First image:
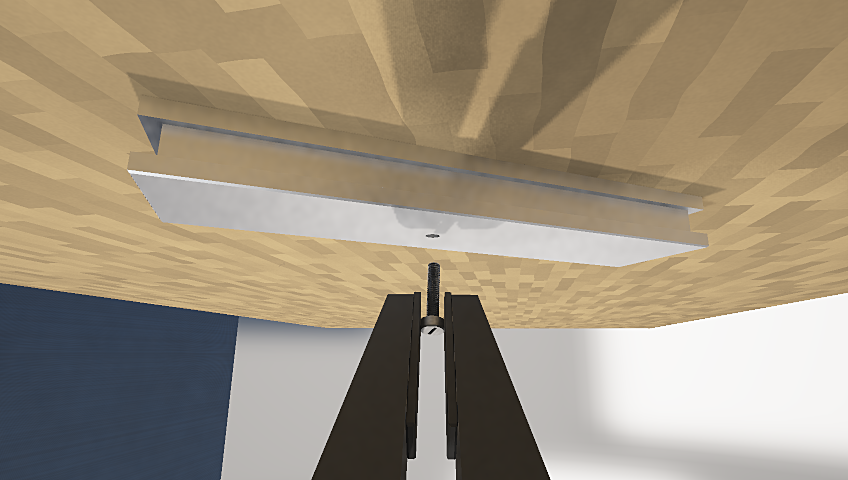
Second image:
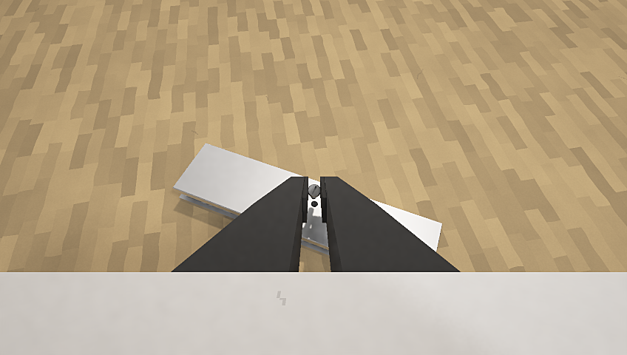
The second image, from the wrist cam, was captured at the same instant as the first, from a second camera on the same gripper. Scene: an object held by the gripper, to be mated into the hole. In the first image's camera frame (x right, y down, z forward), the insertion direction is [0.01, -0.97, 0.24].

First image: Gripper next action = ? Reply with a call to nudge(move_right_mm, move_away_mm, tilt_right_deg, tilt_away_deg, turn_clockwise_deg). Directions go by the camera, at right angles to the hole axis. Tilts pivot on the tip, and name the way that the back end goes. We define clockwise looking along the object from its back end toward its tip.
nudge(-0.4, -0.3, 1, 21, 0)
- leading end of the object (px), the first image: (434, 265)
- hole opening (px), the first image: (432, 236)
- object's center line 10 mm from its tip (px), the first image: (433, 301)
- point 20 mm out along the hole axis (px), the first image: (432, 317)
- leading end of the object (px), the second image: (313, 196)
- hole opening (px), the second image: (314, 204)
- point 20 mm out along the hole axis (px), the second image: (314, 182)
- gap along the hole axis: 7.3 mm
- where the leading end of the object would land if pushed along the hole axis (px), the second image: (313, 203)
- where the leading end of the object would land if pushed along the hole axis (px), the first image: (434, 236)

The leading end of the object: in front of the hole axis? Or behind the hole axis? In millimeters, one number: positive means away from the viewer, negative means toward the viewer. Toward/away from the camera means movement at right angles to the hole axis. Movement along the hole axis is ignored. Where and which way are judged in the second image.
0.3
